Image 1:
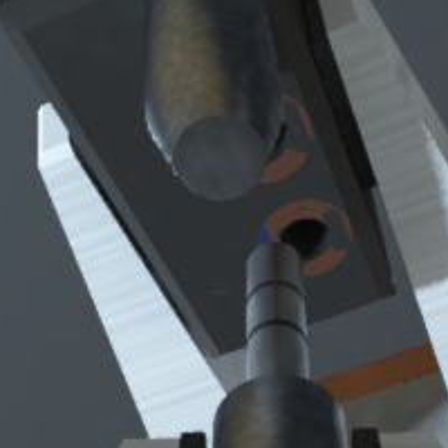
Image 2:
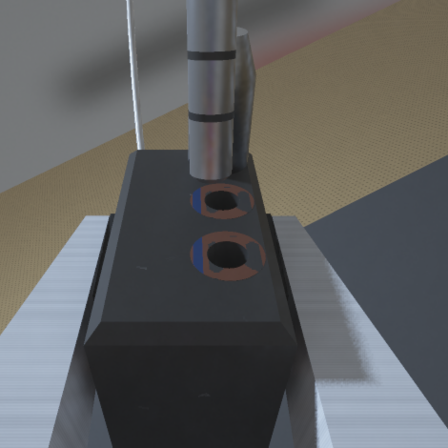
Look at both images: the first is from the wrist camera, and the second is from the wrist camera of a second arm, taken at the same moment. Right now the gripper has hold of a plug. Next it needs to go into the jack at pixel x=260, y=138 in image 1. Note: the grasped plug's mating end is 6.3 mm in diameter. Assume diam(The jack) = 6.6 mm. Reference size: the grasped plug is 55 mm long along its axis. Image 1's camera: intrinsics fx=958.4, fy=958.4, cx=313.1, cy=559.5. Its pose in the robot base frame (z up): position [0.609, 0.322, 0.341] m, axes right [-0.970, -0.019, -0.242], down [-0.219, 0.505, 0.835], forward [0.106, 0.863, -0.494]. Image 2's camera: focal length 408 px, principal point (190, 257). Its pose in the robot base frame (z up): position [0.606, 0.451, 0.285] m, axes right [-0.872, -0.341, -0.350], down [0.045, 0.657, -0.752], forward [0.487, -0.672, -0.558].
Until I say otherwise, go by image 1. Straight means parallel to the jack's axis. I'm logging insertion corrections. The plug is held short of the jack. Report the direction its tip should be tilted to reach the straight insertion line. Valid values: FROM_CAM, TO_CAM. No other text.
TO_CAM
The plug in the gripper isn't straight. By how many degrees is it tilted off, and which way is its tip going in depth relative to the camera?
10°, tip away from the camera
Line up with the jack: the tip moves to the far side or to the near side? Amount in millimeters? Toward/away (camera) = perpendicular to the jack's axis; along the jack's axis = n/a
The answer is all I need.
9.4 mm to the near side
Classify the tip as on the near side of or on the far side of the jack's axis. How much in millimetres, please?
9.4 mm to the far side
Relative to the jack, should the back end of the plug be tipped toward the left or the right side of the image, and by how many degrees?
Toward the right side, 4 degrees
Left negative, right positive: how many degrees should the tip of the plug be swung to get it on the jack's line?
-4°
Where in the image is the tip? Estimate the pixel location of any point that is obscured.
(274, 262)
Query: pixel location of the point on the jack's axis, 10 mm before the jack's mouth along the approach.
(268, 193)
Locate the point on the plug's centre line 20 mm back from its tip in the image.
(277, 365)
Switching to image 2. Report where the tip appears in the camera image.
(210, 178)
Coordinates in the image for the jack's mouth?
(222, 200)
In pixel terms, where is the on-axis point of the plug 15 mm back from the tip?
(211, 70)
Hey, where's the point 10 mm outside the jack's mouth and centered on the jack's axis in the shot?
(225, 150)
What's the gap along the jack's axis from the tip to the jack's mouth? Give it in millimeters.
9.9 mm
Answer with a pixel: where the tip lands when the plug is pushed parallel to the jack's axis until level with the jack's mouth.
(208, 230)
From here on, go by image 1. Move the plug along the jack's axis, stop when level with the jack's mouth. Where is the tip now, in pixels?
(266, 208)
